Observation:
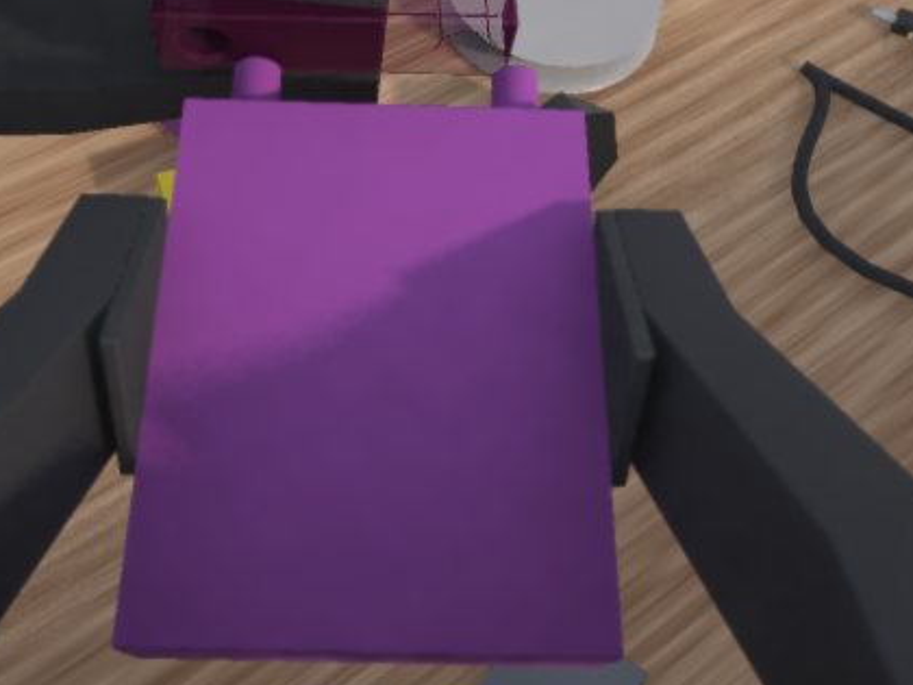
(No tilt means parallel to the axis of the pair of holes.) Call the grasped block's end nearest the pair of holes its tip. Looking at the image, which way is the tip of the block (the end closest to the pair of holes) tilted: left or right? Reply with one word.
right

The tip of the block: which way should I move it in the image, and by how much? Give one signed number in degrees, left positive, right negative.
2°

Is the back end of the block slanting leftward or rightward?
It slants leftward.

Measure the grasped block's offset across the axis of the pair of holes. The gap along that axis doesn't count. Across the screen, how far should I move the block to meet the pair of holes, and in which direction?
7.2 mm to the left

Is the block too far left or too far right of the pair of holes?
right

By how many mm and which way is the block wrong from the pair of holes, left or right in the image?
7.2 mm right

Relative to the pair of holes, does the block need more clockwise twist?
Yes.

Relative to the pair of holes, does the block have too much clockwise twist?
No.

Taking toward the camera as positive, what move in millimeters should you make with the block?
4.2 mm

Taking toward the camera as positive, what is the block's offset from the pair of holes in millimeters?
-4.2 mm
